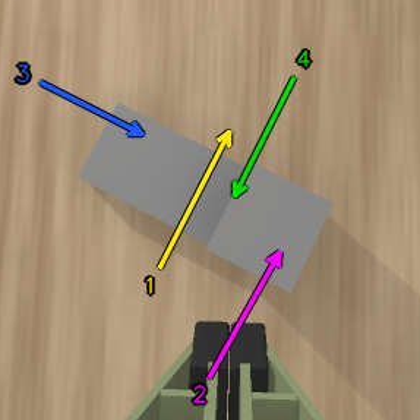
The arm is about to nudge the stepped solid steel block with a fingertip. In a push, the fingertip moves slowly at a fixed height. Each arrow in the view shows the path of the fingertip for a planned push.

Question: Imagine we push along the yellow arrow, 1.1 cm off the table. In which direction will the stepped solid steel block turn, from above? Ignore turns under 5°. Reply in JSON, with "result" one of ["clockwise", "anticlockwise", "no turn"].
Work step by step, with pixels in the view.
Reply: The push goes from (160, 267) to (229, 132).
In the view, it goes mostly up.
The center of mass is at (229, 206).
The push's line passes left of the center of mass.
Pushing up, left of the center of mass, turns it clockwise.
Answer: {"result": "clockwise"}
